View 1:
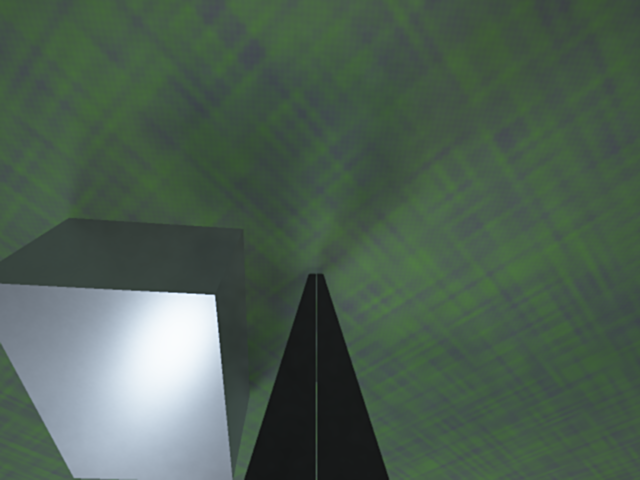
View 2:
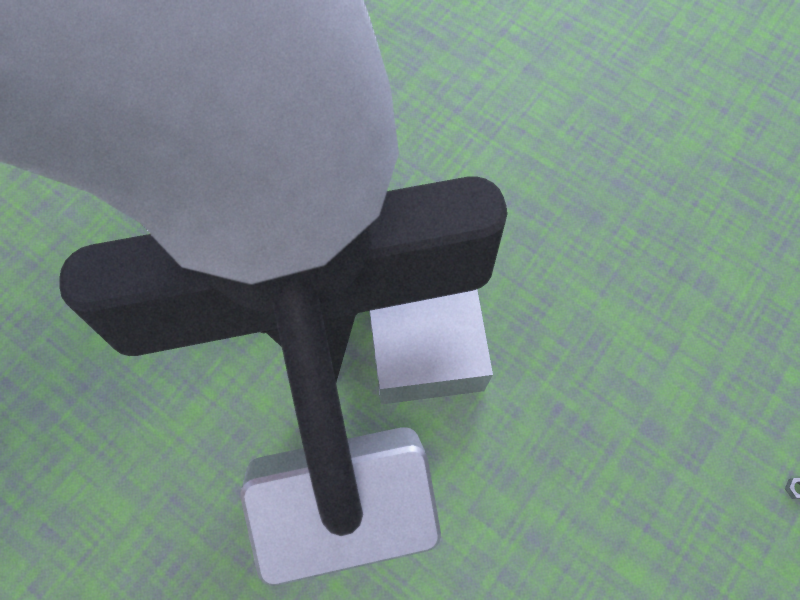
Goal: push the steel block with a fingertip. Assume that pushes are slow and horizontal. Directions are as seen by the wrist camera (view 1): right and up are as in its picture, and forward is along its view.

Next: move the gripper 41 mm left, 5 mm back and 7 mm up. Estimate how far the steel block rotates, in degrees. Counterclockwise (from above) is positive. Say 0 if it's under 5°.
22

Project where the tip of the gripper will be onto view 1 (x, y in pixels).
(188, 261)

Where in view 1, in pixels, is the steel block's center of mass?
(155, 357)
